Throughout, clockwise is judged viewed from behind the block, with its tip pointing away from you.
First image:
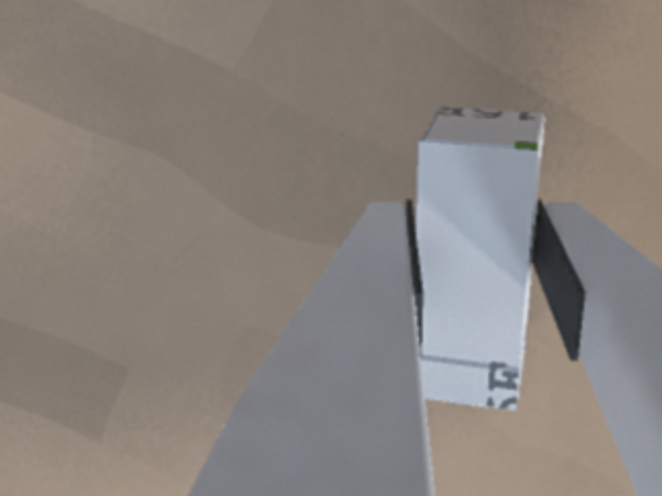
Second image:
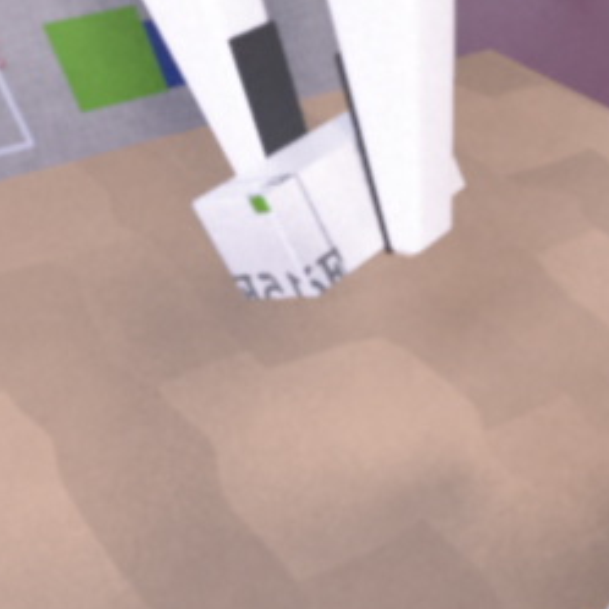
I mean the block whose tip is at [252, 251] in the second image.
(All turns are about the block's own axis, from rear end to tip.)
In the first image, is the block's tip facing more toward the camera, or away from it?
away
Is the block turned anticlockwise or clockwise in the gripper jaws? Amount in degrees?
clockwise, 14°
